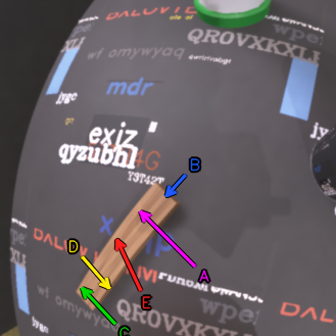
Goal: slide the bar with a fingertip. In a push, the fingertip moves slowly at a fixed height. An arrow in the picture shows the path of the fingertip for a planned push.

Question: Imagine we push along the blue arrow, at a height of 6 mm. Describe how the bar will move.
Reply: It slides along with almost no turn.
